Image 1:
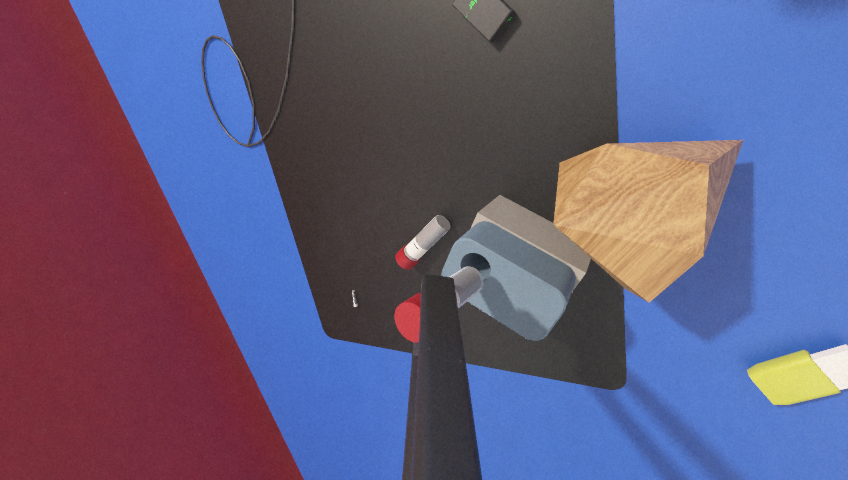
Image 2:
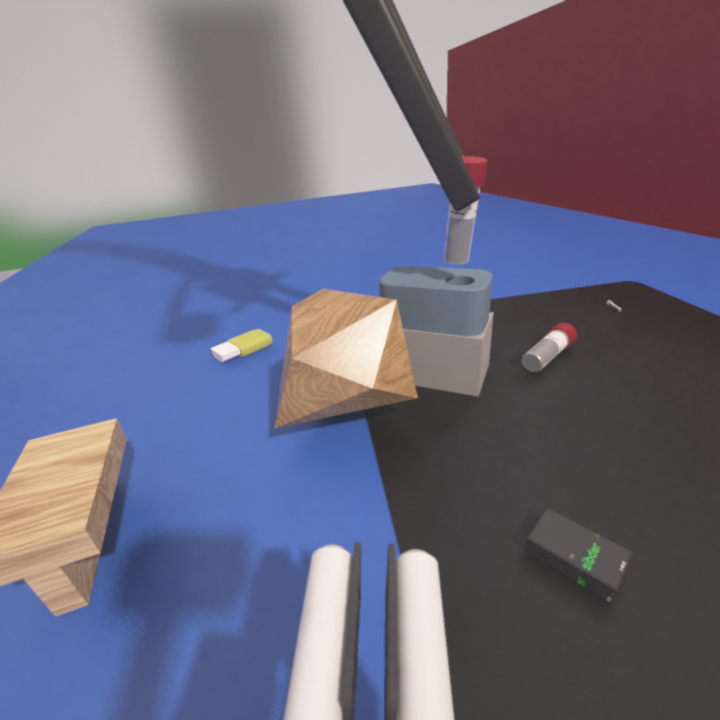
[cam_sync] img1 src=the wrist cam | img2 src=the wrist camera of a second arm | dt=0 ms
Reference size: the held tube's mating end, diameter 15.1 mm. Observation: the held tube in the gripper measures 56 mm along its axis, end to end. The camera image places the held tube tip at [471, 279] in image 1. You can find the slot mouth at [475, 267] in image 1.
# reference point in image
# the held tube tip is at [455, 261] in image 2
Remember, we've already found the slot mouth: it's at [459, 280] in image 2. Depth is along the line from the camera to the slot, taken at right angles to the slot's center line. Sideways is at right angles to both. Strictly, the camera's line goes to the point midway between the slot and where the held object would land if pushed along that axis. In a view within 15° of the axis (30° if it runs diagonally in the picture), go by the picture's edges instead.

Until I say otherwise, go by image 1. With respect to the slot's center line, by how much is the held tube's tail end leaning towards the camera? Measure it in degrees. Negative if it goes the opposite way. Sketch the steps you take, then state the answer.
If it were straight, the held tube would be seen about 36° from end-on
It's seen about 34° from end-on
Its tail end leans 36 - 34 = 2° closer to the camera, so its leading end points farther from the camera
=> 2
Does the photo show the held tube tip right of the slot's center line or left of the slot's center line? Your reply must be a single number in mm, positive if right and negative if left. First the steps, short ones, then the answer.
Leading end at [471, 279], slot at [475, 267]
Gap along the axis ≈ 12.2 mm
Pushed straight in, it lands at [479, 269]
Its miss has a component of 4.8 px right
Scale that way ≈ 1.79 px/mm
Offset = 4.8 / 1.79 = 2.7 mm
=> 2.7
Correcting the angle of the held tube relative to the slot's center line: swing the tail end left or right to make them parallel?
right
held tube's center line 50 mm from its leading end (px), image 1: [419, 316]
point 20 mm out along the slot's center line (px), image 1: [461, 283]
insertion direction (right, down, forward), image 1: [0.49, -0.36, 0.80]
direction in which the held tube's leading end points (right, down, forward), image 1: [0.55, -0.24, 0.80]
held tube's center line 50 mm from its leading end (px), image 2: [467, 171]
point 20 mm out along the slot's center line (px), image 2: [461, 248]
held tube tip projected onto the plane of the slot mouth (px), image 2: [455, 280]
